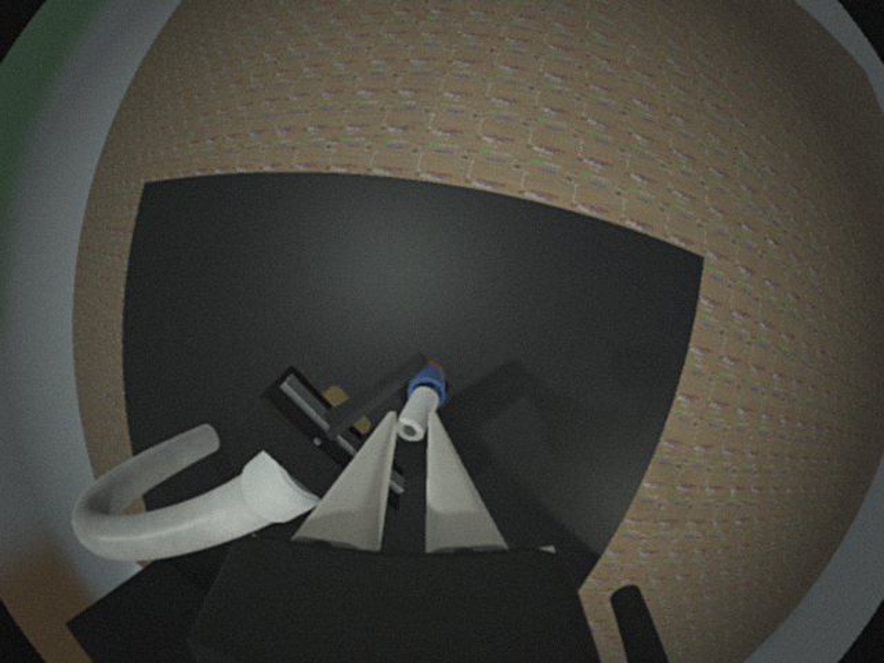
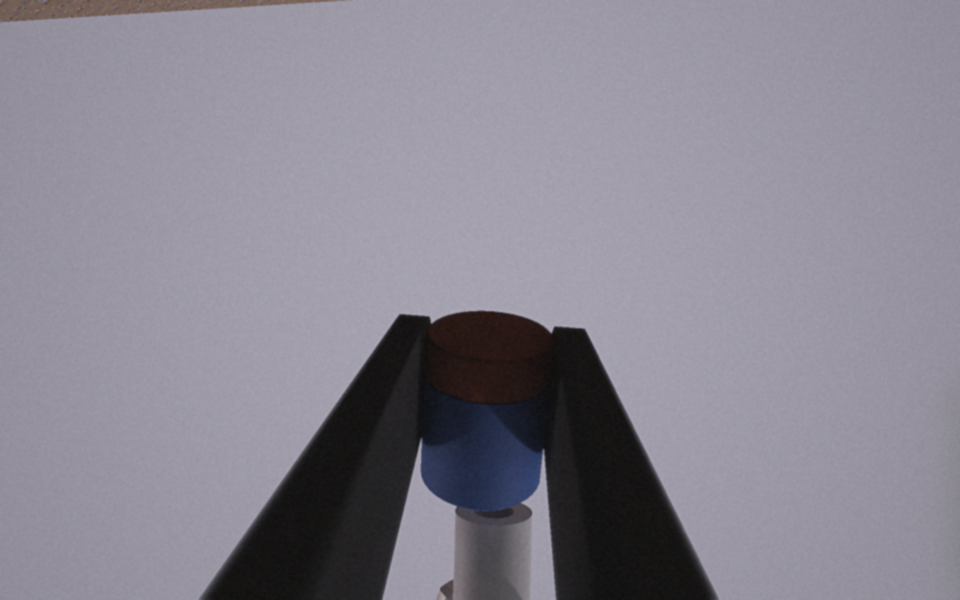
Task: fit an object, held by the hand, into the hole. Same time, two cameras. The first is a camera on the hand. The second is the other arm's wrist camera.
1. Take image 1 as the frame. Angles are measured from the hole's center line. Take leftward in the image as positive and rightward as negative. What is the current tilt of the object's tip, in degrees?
-16°
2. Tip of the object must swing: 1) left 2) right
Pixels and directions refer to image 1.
1
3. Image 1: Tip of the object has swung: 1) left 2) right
2
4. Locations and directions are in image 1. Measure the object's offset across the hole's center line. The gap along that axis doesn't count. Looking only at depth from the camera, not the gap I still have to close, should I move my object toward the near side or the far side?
Toward the far side.
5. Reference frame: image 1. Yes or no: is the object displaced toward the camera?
Yes
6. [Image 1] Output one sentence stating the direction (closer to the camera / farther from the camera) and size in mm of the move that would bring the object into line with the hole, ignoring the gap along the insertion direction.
Move it 4 mm farther from the camera.
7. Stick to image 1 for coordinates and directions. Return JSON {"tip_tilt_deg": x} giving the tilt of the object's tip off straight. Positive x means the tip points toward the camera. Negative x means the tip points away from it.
{"tip_tilt_deg": 11}
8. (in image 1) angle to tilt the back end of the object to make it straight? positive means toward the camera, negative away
+11°
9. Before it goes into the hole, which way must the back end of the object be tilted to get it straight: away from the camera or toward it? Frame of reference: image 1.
The back end must be tilted 11° toward the camera.
